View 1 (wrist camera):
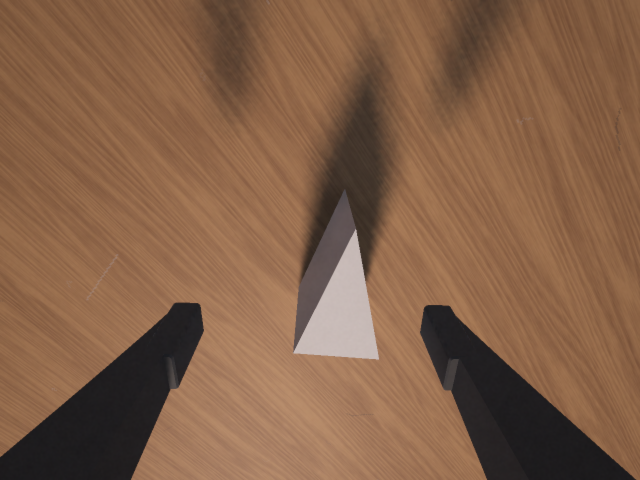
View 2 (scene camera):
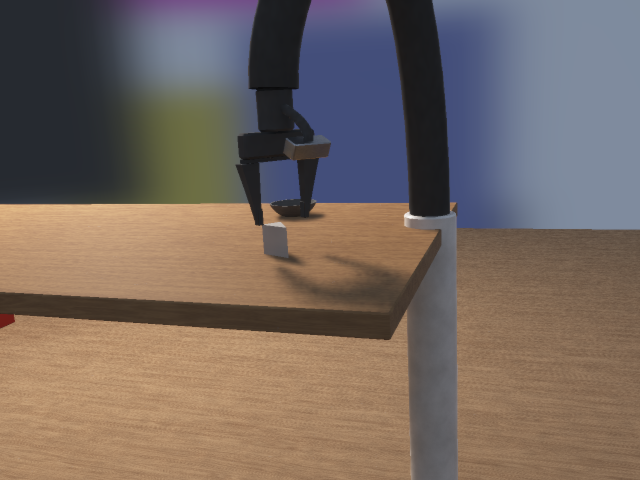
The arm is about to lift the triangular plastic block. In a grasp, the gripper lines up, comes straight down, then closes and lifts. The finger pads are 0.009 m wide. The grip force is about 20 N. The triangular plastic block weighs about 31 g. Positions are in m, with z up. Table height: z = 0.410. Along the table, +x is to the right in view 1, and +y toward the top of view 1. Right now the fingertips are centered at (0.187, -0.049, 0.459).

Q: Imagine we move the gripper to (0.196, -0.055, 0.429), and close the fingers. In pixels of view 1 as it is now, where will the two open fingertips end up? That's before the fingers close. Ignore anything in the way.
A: (246, 287) and (420, 288)

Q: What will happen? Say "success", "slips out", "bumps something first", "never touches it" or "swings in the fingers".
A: success

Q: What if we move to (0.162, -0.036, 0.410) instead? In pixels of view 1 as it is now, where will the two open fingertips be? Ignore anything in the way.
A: (173, 226) and (337, 229)

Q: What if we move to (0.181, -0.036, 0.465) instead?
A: (169, 294) and (409, 296)

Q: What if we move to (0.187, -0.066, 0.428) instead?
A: (229, 307) and (396, 309)
